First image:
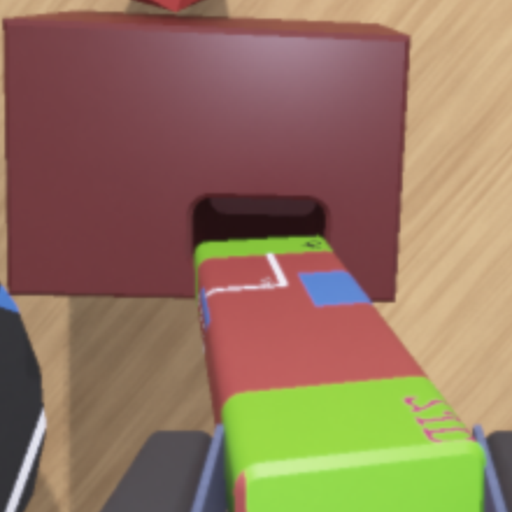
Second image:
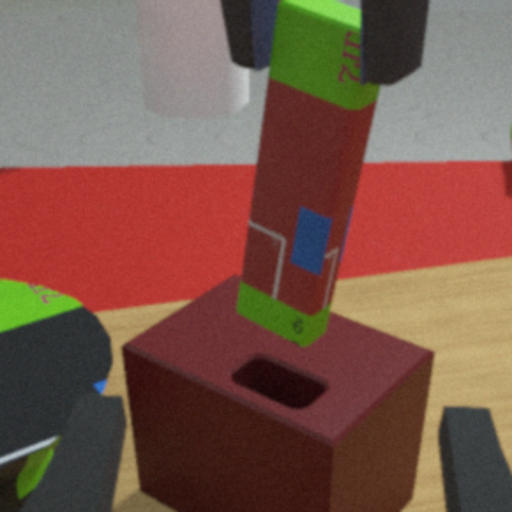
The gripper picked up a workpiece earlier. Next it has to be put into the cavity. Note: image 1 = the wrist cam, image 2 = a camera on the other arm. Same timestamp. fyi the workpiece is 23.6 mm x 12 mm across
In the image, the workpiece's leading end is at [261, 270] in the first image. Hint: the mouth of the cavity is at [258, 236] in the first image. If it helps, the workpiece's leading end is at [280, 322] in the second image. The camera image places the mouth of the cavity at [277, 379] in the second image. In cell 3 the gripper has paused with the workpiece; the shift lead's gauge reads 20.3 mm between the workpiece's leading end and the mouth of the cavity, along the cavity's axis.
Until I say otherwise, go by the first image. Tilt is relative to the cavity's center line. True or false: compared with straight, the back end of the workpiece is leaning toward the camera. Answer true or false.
true
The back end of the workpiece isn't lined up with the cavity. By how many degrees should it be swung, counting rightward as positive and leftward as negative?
-8°
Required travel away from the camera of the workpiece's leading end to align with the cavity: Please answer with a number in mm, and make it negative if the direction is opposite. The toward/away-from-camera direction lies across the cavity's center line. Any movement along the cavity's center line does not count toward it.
0
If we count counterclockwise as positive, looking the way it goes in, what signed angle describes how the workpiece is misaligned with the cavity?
3°
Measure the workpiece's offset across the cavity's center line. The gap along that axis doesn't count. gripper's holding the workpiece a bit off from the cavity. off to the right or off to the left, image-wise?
to the right
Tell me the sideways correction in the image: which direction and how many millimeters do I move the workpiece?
Left, 1 mm
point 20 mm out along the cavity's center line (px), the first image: [255, 267]
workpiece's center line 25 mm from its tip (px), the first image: [281, 316]
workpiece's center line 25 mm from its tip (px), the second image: [294, 242]
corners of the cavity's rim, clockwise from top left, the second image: [225, 375], [257, 352], [331, 384], [300, 410]
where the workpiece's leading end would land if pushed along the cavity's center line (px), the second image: [279, 382]
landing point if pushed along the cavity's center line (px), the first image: [264, 239]
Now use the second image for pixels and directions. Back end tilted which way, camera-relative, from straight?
Toward the camera.
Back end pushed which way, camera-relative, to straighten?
Away from the camera.
